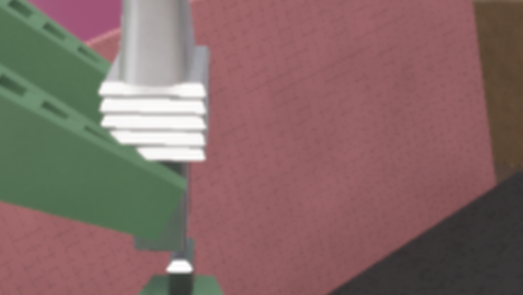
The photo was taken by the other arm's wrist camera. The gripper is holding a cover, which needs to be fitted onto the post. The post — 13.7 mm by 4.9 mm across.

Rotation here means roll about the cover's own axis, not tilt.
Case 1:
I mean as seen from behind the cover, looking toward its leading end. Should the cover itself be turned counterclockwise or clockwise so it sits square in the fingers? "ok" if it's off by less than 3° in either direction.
ok
